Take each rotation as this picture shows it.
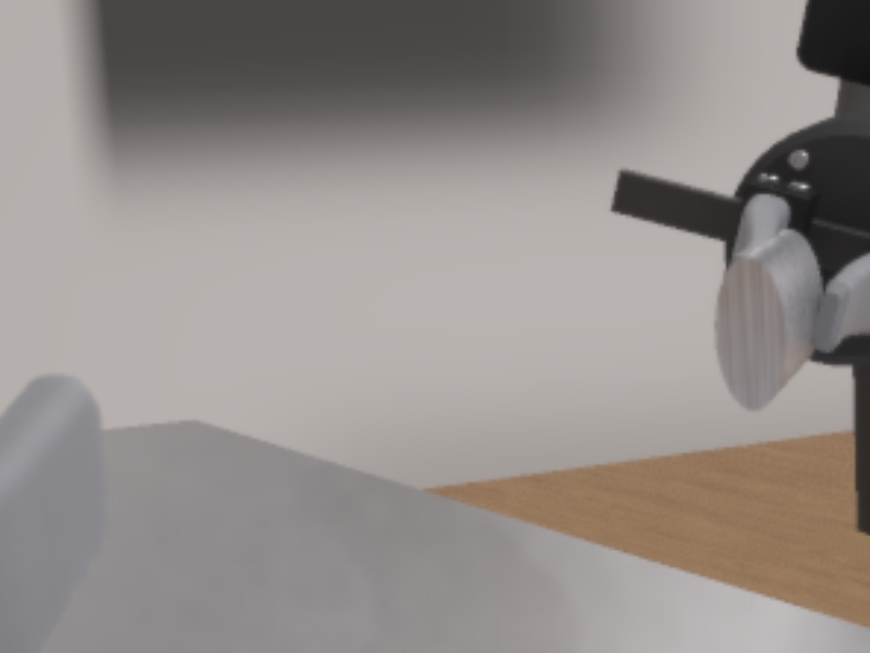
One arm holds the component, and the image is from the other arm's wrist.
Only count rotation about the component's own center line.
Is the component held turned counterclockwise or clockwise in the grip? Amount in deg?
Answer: 17° counterclockwise
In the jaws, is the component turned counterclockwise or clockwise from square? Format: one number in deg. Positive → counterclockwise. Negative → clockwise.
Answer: 17
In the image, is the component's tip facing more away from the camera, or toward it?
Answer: toward
